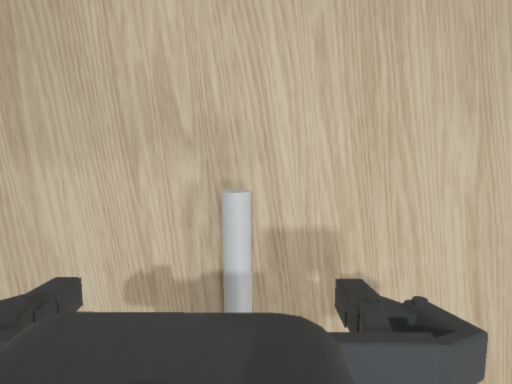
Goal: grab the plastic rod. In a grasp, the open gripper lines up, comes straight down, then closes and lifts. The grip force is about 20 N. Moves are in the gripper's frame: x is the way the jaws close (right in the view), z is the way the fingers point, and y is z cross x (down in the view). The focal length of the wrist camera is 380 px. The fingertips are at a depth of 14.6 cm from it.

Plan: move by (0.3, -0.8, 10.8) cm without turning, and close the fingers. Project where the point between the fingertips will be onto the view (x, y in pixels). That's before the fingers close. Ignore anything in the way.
(234, 216)

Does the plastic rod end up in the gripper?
Yes

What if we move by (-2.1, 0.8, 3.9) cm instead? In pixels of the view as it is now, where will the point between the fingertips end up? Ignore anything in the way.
(176, 276)

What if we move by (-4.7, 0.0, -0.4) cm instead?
(81, 295)

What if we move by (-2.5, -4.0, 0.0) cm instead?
(138, 189)

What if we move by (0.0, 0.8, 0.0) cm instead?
(208, 310)

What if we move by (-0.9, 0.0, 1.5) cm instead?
(191, 278)

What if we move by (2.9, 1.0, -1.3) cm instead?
(286, 335)

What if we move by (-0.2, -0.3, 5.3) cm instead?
(217, 246)
